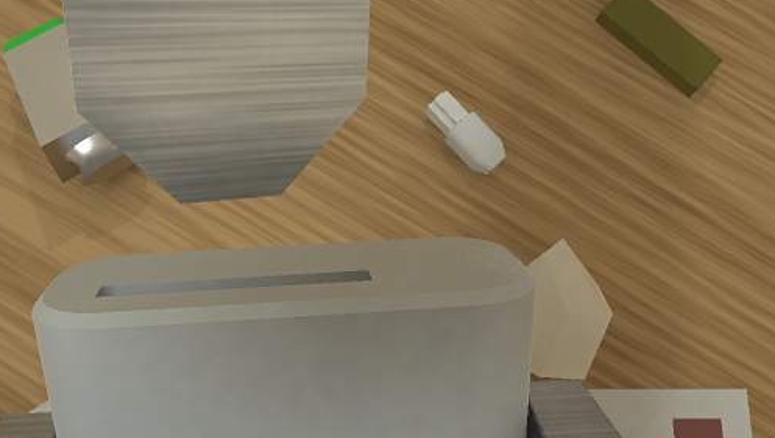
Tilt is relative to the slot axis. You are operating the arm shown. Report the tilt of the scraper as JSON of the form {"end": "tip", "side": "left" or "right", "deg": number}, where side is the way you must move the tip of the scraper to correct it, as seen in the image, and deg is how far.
{"end": "tip", "side": "right", "deg": 3}

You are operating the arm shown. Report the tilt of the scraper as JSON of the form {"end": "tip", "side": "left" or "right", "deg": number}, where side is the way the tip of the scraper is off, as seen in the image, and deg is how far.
{"end": "tip", "side": "left", "deg": 3}

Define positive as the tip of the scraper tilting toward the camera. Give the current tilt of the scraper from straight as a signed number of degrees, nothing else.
-4
